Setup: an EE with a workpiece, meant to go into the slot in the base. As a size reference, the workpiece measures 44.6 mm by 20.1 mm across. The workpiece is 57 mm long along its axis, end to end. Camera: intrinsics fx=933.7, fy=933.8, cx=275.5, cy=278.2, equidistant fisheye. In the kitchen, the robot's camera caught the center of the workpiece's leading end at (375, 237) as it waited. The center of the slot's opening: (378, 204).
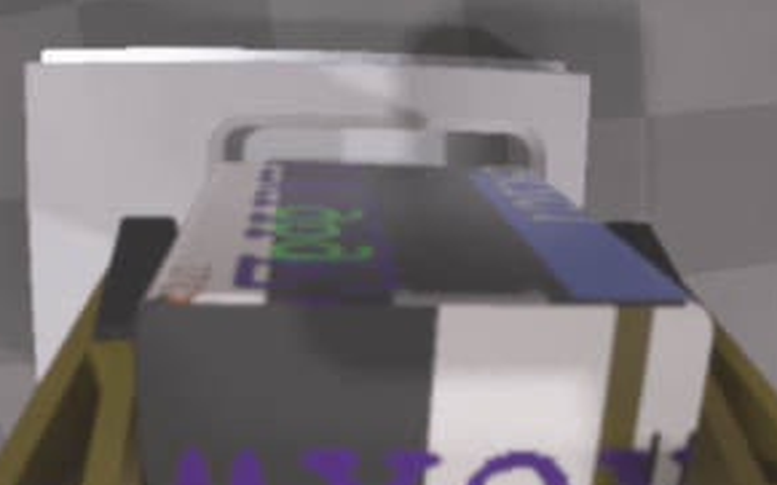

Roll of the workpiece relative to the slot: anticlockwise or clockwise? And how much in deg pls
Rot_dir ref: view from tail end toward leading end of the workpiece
0°
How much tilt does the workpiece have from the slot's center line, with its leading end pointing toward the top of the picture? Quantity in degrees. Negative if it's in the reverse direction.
+3
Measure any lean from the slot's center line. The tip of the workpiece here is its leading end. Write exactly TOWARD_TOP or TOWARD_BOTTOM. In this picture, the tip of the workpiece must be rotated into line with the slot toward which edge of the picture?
TOWARD_BOTTOM
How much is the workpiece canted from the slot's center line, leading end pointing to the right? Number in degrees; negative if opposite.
+2
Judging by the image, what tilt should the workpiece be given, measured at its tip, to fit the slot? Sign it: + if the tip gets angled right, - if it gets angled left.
-2°
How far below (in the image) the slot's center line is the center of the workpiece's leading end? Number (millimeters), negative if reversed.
+2.3
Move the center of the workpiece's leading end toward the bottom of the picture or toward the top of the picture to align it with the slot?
up
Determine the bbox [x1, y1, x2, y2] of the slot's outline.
[219, 126, 535, 280]
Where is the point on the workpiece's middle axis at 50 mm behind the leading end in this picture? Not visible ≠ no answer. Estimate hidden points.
(418, 388)
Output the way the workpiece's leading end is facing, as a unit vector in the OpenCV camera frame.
[0.03, -0.29, 0.96]
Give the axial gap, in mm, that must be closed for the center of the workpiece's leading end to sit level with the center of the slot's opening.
Can't tell exactly from nearly end-on: probably 3 to 18 mm. A side view would settle it.
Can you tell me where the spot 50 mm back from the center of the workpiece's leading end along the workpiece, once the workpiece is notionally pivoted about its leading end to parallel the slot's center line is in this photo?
(440, 354)
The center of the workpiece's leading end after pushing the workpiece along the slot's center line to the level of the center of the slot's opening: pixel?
(366, 220)
